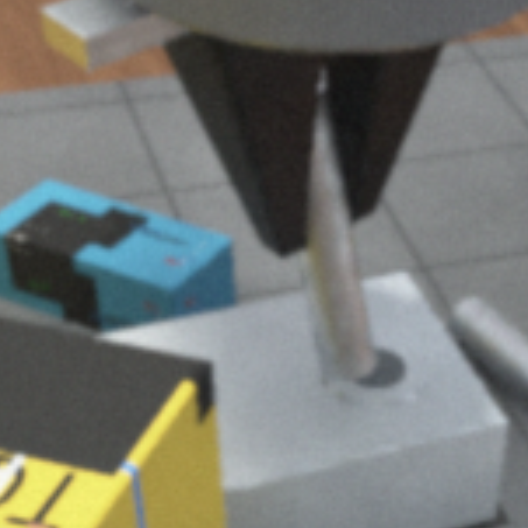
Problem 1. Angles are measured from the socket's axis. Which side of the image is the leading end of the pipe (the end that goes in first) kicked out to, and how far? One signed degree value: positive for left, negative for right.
-11°
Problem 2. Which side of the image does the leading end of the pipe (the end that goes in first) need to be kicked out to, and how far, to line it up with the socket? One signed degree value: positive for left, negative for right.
11°
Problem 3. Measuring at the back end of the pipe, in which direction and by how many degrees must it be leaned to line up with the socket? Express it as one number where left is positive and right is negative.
-11°
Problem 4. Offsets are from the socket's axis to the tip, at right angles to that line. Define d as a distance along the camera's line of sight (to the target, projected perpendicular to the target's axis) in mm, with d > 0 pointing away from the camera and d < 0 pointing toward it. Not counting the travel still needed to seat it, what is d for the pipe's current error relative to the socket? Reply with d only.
-6.1
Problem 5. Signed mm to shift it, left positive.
-5.4 mm
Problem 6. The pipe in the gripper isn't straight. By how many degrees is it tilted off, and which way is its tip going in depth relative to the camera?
10°, tip toward the camera
